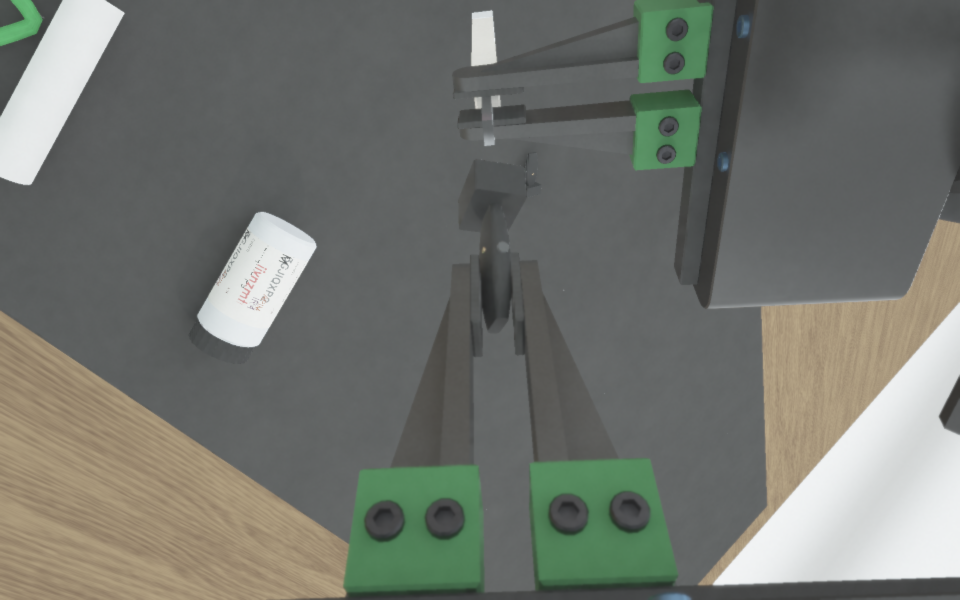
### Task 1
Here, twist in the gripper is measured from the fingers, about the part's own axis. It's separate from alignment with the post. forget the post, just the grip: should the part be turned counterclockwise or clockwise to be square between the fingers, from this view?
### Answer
counterclockwise
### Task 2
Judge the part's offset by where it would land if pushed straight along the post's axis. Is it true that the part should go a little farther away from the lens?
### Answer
No
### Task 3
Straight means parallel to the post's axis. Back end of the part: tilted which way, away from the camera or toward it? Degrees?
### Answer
Away from the camera, 26°
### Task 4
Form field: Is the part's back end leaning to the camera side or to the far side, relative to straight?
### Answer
The back end leans 26° to the far side.
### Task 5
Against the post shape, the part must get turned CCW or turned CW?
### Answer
CCW
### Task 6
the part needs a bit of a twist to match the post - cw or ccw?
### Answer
ccw
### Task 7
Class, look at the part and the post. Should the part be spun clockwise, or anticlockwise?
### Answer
anticlockwise
